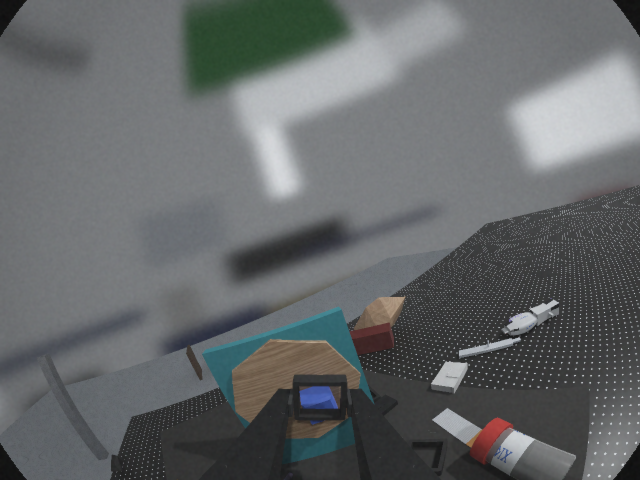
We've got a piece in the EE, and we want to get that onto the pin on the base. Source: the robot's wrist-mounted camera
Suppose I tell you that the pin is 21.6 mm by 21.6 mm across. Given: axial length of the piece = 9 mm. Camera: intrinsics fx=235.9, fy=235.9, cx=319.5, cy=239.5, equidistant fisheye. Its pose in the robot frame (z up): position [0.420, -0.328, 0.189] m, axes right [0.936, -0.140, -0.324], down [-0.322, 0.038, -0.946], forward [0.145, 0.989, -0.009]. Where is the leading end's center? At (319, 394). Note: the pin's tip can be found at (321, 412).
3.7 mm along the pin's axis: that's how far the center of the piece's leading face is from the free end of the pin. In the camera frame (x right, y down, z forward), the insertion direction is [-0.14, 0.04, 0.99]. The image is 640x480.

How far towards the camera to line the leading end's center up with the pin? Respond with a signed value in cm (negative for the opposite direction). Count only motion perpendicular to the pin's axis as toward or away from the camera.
-1.91
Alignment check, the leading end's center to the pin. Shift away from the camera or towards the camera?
away
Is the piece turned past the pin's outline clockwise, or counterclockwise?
clockwise
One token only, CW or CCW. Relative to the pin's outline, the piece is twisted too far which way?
CW
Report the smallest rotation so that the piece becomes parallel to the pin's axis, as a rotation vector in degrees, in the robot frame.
[1, 0, 8]
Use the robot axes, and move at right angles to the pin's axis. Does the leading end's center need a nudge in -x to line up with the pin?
yes
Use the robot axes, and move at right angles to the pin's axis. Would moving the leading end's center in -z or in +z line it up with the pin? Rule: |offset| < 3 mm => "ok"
-z
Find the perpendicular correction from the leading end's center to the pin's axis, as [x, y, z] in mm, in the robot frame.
[-4.5, 0.0, -18.6]
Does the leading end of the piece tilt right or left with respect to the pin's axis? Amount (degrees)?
right, 8°
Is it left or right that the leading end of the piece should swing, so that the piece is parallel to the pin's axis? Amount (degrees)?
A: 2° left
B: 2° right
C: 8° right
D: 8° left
D
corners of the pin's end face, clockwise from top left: (305, 407), (330, 399), (337, 416), (314, 424)
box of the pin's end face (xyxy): [305, 399, 337, 424]
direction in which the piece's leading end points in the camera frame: [0.00, 0.00, 1.00]
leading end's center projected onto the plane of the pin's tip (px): (319, 391)
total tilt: 8°
